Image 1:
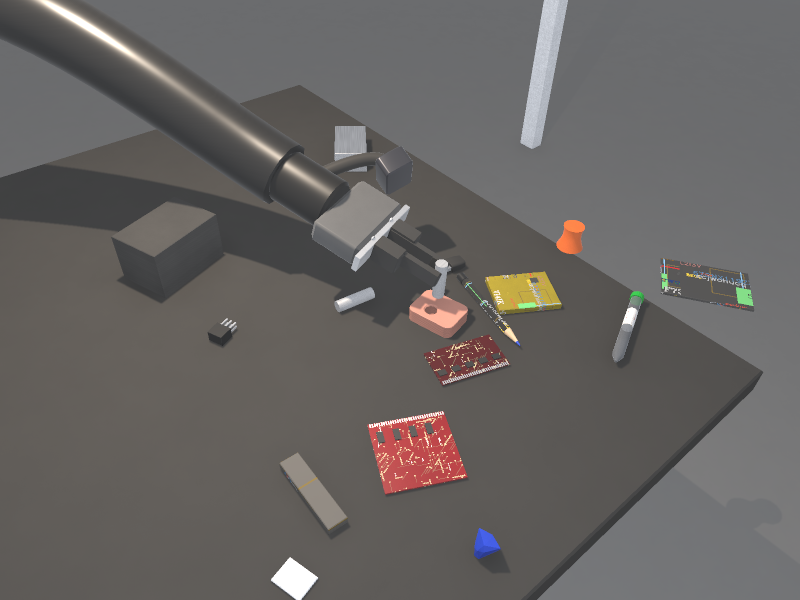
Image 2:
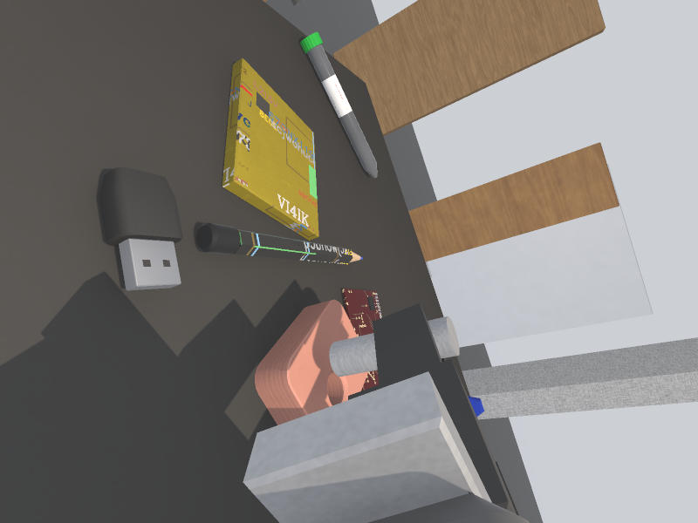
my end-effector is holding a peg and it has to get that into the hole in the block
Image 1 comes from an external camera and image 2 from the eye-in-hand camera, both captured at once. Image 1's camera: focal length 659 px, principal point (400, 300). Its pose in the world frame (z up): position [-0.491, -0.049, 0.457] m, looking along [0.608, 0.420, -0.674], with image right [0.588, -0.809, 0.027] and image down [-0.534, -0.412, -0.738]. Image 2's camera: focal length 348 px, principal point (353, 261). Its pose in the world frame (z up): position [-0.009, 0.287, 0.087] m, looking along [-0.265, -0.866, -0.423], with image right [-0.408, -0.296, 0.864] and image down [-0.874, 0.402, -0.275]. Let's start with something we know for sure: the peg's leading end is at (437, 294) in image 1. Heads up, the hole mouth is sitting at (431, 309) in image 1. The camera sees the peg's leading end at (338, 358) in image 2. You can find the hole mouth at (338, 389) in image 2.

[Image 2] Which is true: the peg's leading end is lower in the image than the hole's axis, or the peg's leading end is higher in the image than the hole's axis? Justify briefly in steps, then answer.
Leading end at (338, 358), hole at (338, 389)
Gap along the axis ≈ 8.0 mm
Pushed straight in, it lands at (319, 362)
Its miss has a component of 29.3 px toward the top of the picture
Scale that way ≈ 2.85 px/mm
Offset = 29.3 / 2.85 = 10.3 mm
Answer: Higher

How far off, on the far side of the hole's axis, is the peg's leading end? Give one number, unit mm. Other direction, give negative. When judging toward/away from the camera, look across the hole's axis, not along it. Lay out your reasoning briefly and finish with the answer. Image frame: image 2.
Image 2: leading end at (338, 358), hole at (338, 389)
Image 1: leading end at (437, 294), hole at (431, 309)
Let g be the gap along the axis, d the offset away from image 2's camera, and s the offset downward in image 2
s ≈ -10.3 mm
In image 2 it looks 1.2 mm out along the axis: 0.85 g + 0.52 d + 0.02 s = 1.2
In image 1 it looks 15.0 mm out along the axis: 0.73 g - 0.63 d - 0.26 s = 15.0
Solving: g = 8.0 mm, d = -10.3 mm
Answer: -10.3

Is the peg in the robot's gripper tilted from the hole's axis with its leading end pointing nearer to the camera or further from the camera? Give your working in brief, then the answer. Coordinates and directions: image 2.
Leading end at (338, 358)
30 mm back along its center line: (419, 342)
If it were straight, that would be at (419, 343)
The difference has a component of 1.0 px further from the camera
At about 1.01 px/mm, that's 1.0 / 1.01 = 1.0 mm
Its rear end leans asin(1.0 / 30) = 2° that way, so its leading end points nearer to the camera
Answer: Nearer
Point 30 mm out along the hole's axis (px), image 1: (433, 286)
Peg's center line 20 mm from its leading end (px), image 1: (439, 279)
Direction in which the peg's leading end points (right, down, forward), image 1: [-0.05, 0.72, 0.69]
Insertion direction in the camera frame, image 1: [-0.03, 0.74, 0.67]
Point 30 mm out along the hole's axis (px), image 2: (413, 378)
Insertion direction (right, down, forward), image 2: [-0.86, 0.27, 0.42]
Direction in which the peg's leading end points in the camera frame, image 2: [-0.88, 0.28, 0.39]
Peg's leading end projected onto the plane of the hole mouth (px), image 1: (437, 300)

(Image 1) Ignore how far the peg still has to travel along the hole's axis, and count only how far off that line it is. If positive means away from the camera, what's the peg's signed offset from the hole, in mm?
+13.5 mm

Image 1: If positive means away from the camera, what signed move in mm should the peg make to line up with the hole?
-13.5 mm
